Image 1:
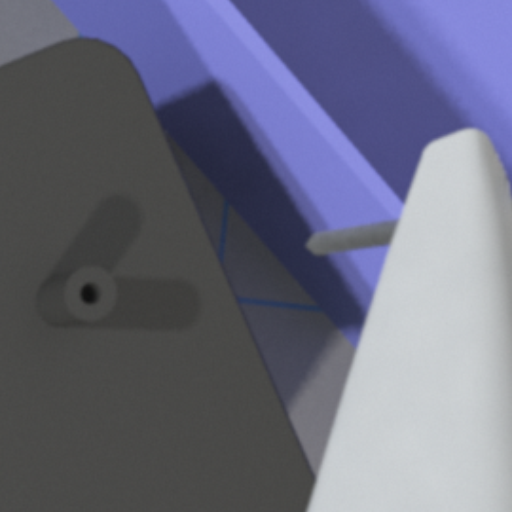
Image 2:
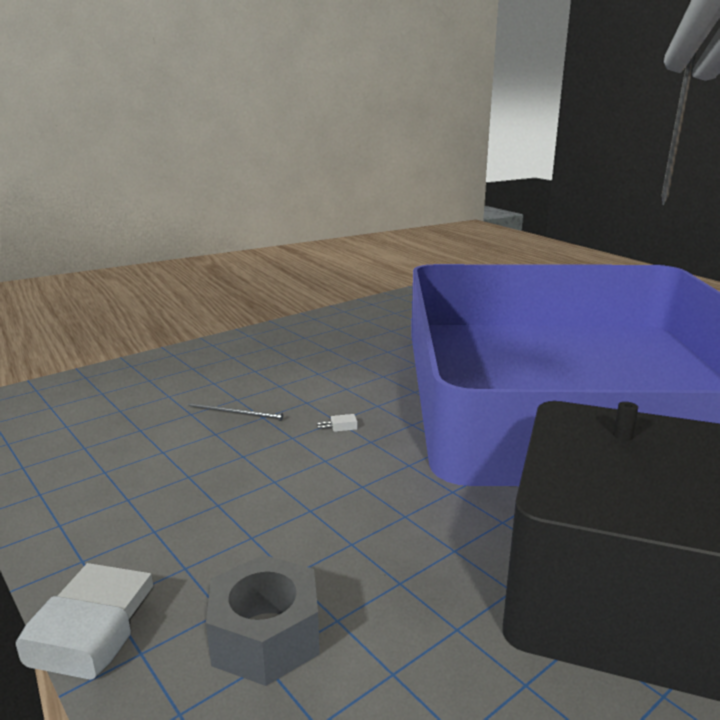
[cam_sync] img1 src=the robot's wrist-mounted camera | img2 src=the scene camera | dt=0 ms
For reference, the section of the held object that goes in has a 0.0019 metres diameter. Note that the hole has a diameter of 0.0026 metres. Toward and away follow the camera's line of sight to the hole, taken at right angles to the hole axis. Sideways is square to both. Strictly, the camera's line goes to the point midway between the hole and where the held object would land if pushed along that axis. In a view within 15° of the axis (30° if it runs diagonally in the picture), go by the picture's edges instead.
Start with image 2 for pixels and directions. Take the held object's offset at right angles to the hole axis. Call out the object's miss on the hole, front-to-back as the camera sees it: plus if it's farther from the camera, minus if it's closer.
-1.9 mm
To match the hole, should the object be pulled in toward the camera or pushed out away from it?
Pushed out
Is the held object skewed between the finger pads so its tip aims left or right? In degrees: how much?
15 deg right
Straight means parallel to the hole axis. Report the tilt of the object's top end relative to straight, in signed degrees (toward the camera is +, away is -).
+4°
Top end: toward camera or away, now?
toward
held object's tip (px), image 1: (307, 245)
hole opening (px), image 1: (90, 293)
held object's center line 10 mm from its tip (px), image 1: (350, 238)
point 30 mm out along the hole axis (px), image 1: (180, 272)
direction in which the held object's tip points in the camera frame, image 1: [-0.44, 0.24, 0.86]
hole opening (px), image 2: (628, 405)
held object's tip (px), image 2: (663, 205)
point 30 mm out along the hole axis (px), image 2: (643, 320)
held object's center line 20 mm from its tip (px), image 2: (676, 133)
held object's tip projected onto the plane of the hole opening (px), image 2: (628, 408)
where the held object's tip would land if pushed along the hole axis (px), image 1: (75, 300)
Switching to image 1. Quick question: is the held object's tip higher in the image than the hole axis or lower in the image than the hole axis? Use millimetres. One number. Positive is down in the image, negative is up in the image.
+0.3
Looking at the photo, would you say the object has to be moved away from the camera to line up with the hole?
Yes
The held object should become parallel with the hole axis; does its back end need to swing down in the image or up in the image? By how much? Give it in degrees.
1 deg up
